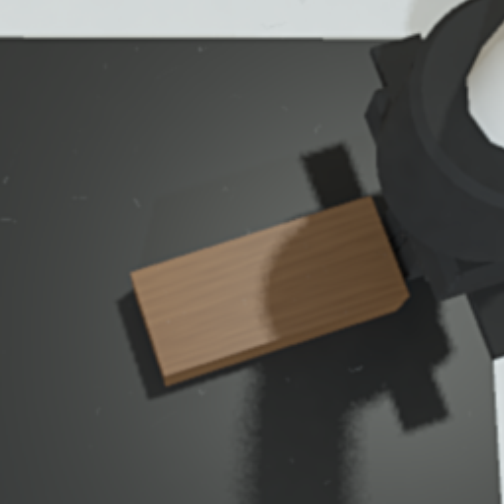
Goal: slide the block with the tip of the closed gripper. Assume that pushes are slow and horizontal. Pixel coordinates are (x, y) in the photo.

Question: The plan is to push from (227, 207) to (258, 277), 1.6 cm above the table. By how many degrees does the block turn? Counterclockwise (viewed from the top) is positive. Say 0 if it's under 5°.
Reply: 0
